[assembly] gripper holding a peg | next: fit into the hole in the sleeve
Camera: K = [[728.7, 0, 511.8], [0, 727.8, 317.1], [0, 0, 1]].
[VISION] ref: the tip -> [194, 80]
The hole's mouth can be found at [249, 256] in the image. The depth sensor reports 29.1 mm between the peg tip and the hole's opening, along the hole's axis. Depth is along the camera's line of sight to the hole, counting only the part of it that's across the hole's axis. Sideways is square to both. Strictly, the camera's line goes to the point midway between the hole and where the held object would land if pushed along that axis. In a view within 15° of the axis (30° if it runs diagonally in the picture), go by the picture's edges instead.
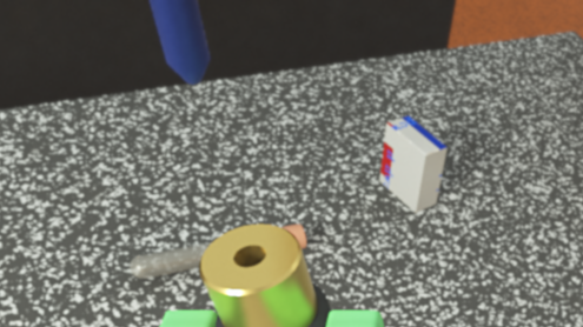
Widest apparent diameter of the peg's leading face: 14 px
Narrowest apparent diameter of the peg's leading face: 7 px
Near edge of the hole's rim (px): [253, 266]
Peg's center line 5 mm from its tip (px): [182, 35]
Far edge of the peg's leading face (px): [192, 77]
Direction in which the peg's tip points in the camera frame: [-0.10, 0.64, 0.76]
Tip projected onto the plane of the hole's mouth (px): [266, 276]
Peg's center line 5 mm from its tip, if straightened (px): [177, 34]

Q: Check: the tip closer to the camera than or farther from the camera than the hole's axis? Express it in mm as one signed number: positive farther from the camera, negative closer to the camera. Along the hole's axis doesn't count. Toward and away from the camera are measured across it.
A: -4.8
